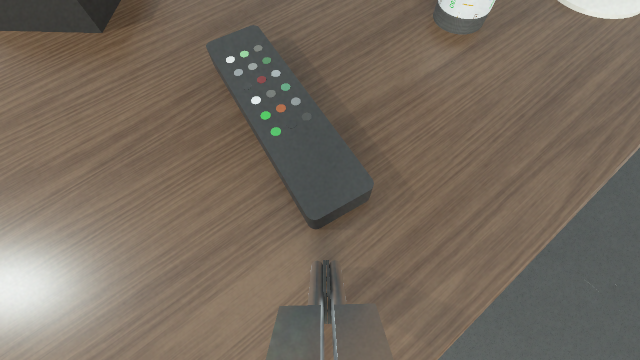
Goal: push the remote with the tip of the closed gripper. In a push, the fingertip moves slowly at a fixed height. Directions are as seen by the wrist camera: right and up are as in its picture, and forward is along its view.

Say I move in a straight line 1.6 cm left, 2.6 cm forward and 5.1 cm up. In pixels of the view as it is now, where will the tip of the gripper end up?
(301, 183)

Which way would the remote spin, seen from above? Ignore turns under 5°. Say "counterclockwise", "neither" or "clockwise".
neither
